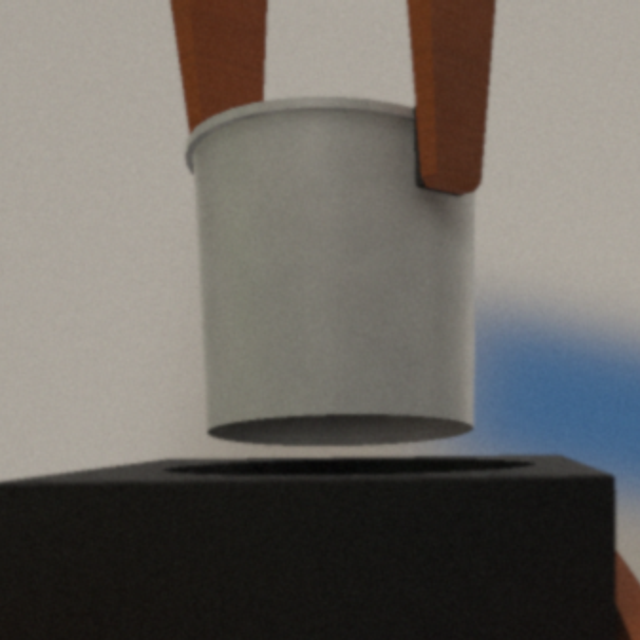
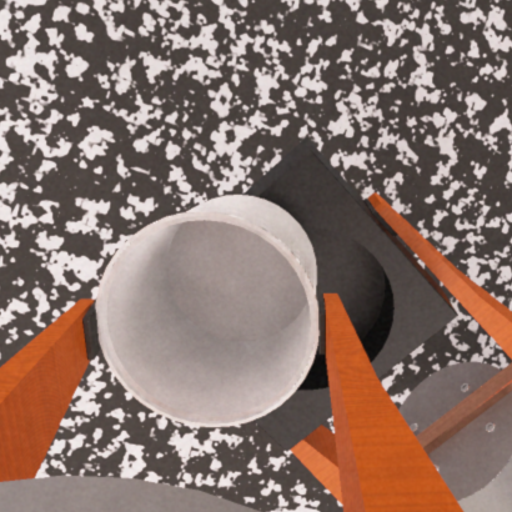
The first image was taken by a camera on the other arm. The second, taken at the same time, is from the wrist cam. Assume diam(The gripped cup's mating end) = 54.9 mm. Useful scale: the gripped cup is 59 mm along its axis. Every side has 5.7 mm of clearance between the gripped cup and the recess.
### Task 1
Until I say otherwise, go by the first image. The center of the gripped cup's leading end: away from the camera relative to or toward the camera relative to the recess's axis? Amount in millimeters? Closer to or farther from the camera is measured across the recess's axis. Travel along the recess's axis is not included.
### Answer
away, 31 mm
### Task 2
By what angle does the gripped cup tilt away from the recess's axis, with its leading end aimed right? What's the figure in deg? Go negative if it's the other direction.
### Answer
0.4
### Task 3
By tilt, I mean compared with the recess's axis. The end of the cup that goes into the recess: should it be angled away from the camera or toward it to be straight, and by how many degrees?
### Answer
Away from the camera, 7.6°
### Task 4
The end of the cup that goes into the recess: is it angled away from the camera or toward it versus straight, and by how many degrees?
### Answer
Toward the camera, 7.6°
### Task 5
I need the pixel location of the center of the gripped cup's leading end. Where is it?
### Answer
x=342, y=432
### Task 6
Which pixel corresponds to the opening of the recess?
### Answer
x=354, y=465
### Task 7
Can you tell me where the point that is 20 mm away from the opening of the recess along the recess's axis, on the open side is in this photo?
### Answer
x=352, y=354
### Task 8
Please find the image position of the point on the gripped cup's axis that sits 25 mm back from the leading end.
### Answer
x=340, y=314
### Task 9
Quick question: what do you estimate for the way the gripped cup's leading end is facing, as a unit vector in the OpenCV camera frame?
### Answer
[0.04, 1.00, -0.09]
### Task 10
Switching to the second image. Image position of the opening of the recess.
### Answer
x=307, y=312
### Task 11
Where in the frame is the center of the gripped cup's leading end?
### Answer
x=240, y=270
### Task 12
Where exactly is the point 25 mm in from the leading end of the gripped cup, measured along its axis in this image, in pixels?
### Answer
x=228, y=290
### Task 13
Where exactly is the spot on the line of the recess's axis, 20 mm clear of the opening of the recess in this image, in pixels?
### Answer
x=309, y=334
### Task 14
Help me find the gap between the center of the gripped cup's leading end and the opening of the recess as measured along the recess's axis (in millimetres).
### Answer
6 mm
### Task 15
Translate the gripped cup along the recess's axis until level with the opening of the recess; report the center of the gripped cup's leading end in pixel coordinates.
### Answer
x=241, y=265
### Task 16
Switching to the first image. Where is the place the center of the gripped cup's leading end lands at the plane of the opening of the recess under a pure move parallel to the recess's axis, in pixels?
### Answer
x=343, y=459
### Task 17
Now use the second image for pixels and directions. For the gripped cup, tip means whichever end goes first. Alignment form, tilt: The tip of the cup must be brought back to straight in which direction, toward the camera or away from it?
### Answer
The tip must be brought back 4.7° toward the camera.
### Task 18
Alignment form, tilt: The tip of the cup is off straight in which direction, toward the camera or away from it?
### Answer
The tip is off straight by 4.7° away from the camera.
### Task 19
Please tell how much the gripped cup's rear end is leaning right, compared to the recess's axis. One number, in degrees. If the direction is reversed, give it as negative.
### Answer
-6.0
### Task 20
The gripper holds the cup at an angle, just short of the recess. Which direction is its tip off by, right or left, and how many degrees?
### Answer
Right, 6.0 degrees
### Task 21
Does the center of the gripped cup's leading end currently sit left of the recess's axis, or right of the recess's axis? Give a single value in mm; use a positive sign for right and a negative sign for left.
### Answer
-25
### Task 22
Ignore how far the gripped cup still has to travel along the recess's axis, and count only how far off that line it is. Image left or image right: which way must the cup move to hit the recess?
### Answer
Image right
